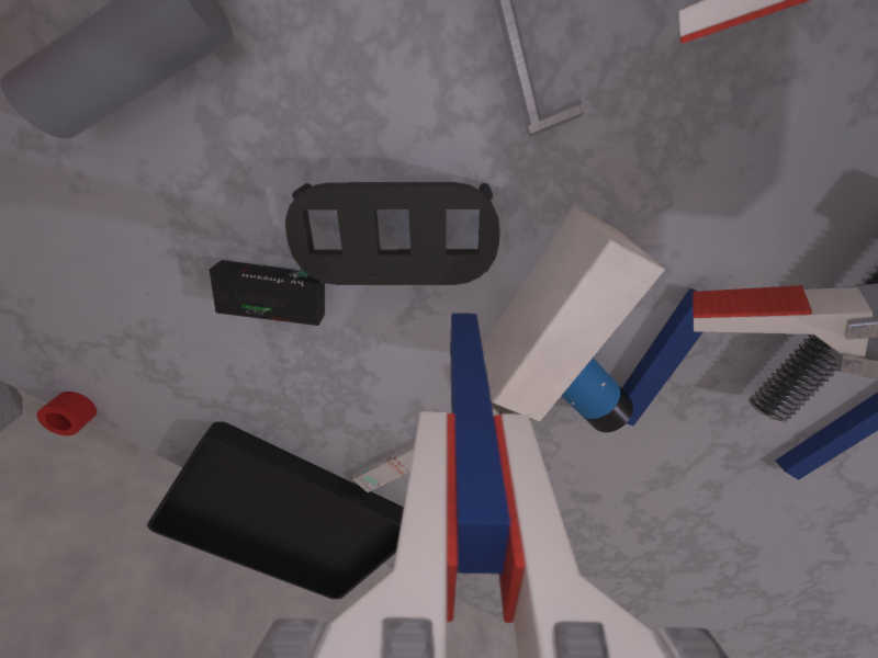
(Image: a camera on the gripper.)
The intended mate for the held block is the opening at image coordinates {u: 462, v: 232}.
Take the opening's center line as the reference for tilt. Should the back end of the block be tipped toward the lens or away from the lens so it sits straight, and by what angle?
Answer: Away from the lens, 3°

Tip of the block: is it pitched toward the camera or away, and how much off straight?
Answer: Away, 3°

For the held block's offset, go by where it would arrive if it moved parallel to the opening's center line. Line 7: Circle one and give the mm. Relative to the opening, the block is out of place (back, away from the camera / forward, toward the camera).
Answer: Back, away from the camera, 24 mm

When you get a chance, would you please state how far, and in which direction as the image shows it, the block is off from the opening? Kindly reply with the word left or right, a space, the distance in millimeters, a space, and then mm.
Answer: left 3 mm

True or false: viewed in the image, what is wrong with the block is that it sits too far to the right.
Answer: False

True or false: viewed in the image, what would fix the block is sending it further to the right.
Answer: True
